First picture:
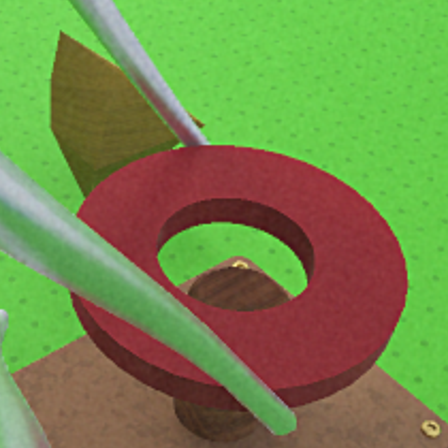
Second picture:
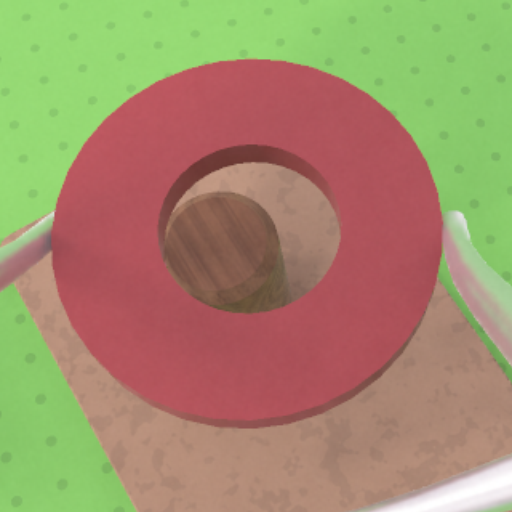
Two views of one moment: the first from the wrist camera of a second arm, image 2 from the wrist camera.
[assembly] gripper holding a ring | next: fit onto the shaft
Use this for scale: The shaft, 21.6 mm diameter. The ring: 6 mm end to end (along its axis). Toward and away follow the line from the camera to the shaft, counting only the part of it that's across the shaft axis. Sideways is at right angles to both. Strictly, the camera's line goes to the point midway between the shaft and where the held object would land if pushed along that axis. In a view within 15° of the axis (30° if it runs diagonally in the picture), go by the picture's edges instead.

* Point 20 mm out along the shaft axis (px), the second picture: [198, 197]
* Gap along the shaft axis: 14.6 mm
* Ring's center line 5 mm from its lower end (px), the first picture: [234, 256]
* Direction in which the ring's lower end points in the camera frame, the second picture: [-0.06, 0.38, 0.92]
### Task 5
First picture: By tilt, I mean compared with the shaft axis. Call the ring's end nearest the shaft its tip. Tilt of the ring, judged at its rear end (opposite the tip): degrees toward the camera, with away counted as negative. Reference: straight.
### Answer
2°
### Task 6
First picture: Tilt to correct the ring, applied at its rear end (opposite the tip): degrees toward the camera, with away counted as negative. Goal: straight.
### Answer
-2°
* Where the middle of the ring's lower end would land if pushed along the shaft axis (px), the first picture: [220, 328]
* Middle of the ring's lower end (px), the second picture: [253, 241]
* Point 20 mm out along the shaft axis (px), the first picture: [255, 223]
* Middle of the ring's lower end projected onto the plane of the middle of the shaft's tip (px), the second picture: [262, 272]
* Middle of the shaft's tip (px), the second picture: [216, 243]
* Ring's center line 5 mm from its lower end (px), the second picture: [250, 229]
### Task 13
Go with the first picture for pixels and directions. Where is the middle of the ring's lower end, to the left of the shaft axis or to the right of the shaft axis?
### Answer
Left
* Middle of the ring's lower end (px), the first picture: [229, 275]
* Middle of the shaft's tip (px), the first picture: [240, 297]
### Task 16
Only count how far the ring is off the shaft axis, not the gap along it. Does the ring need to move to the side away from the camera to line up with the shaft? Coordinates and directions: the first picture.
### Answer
Yes
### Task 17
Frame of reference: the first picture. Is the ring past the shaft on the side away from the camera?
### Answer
No
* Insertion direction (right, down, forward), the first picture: [0.00, 0.67, 0.75]
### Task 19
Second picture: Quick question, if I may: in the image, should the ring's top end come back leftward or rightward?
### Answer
It should come back 2° leftward.
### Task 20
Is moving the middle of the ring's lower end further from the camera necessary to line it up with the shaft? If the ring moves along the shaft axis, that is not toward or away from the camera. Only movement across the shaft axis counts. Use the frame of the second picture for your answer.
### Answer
Yes
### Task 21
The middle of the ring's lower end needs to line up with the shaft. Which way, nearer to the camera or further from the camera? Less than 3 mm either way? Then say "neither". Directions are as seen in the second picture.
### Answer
Further
